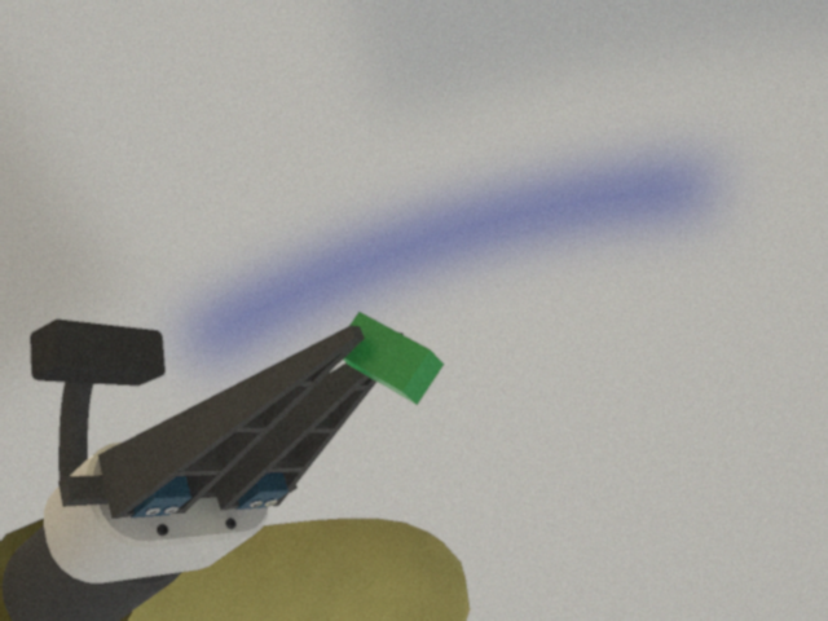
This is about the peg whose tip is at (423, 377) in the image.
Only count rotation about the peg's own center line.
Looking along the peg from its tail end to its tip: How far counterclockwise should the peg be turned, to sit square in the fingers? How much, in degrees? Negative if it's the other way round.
-23

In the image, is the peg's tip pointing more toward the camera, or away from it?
toward
